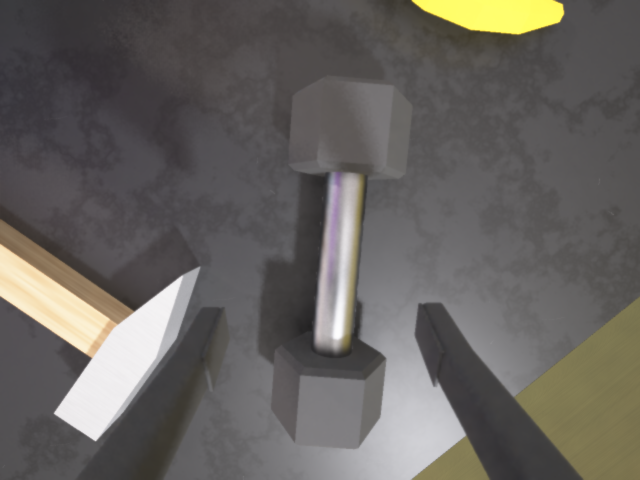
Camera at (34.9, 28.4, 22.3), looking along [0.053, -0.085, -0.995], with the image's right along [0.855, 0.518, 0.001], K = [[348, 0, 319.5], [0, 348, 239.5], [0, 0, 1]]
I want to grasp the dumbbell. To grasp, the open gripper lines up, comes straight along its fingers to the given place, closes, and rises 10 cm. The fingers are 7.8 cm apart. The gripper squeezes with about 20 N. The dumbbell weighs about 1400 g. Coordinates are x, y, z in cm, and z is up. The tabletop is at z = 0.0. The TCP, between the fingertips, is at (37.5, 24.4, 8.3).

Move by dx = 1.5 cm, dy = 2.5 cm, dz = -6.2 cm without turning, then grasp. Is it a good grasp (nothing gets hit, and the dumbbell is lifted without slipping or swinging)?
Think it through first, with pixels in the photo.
Open fingertips: (298, 264) and (431, 262)
Their height above the table: 2.1 cm
Way in: clear.
The fingers overlap it by 2.3 cm from their tips.
Width at the pads: 2.3 cm
Once gripped, the pads press on it head-on.
Weight: about 1400 g
Center of mass: (338, 263)
The pads can hold that.
Answer: Yes
